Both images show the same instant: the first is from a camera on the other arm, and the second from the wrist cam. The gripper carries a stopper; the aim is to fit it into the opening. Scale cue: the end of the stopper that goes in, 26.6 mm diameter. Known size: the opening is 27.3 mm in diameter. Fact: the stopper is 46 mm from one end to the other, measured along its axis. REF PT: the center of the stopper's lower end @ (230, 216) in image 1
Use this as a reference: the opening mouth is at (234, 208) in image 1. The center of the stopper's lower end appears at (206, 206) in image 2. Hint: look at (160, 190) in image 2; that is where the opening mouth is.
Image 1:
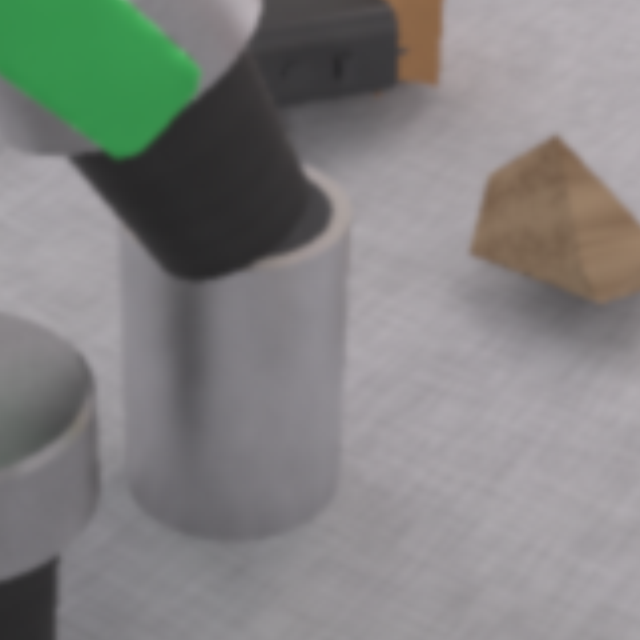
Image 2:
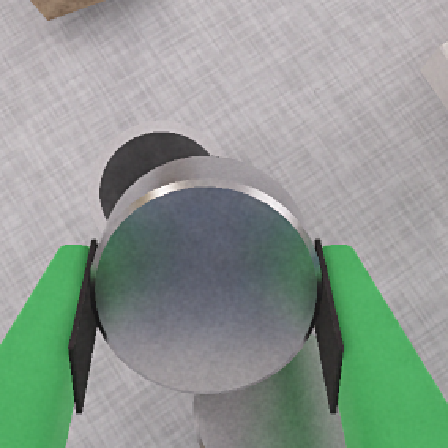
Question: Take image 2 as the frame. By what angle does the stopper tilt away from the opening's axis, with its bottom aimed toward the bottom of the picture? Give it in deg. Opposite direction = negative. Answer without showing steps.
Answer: -27
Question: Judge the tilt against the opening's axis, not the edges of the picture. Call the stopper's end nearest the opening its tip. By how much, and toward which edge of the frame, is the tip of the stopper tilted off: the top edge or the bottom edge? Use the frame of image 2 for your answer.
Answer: 27° toward the top edge
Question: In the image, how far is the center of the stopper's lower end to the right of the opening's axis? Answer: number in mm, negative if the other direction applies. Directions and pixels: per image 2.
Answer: 10
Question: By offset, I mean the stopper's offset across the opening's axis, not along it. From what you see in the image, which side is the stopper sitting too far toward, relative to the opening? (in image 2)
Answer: The right
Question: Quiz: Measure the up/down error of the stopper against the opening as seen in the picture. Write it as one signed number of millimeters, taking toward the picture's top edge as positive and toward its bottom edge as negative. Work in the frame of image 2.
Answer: -5 mm
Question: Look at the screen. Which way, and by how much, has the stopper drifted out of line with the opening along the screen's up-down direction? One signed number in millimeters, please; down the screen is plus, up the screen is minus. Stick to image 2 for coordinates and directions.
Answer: +5 mm
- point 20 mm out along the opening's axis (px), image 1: (234, 80)
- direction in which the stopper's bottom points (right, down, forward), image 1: [0.42, 0.77, 0.47]
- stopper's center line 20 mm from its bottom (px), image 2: (206, 238)
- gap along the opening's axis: 5 mm
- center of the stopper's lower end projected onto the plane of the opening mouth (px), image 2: (206, 210)
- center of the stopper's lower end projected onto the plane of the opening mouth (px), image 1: (229, 251)
